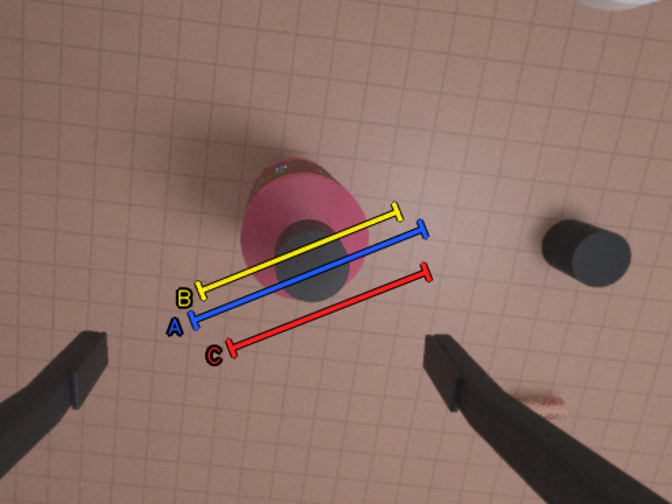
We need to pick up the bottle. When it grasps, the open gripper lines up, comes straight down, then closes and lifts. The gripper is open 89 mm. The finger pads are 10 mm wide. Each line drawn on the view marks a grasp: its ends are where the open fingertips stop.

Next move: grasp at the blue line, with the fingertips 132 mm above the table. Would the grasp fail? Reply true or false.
true
